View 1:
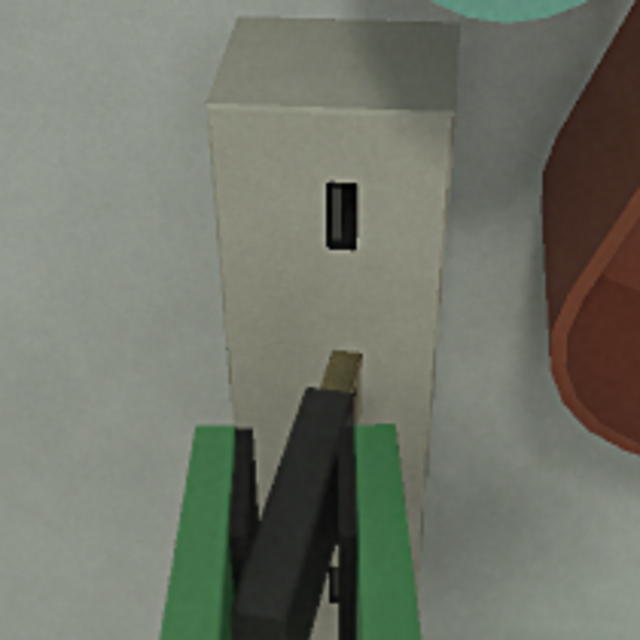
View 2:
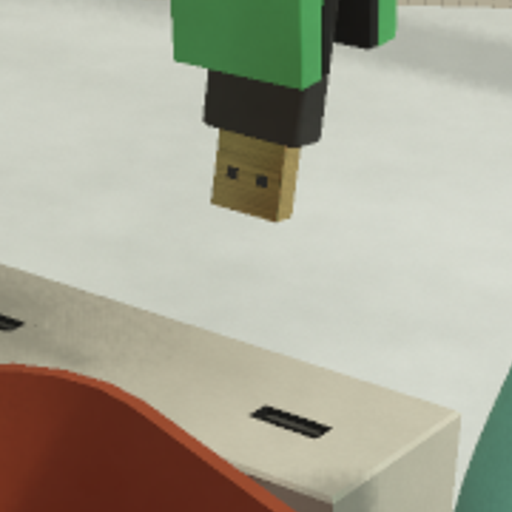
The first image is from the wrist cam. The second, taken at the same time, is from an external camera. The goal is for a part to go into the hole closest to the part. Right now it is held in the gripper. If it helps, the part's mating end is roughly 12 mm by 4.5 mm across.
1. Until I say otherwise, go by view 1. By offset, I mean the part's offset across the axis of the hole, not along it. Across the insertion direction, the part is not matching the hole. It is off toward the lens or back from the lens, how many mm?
Back from the lens, 6.4 mm.
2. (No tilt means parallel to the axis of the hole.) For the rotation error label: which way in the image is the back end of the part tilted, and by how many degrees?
Left, 6°
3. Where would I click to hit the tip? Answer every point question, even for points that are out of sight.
(346, 382)
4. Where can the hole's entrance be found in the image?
(341, 217)
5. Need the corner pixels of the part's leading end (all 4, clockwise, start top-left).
(332, 348), (362, 352), (361, 415), (332, 411)
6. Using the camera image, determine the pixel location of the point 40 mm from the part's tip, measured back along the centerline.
(286, 578)
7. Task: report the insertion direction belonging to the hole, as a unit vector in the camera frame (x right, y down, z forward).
[0.11, -0.71, 0.69]
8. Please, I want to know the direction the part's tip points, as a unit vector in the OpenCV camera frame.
[0.22, -0.70, 0.69]
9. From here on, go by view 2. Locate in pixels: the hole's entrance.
(290, 421)
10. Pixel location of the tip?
(250, 211)
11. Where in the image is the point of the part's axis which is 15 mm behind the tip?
(262, 113)
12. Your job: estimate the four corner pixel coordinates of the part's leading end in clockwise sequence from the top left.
(209, 204), (226, 199), (292, 218), (276, 223)
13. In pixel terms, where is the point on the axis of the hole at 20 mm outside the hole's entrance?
(298, 303)
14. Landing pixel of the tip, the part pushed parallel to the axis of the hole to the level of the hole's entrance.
(239, 417)
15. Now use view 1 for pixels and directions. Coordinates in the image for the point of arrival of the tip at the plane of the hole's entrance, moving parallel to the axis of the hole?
(364, 254)
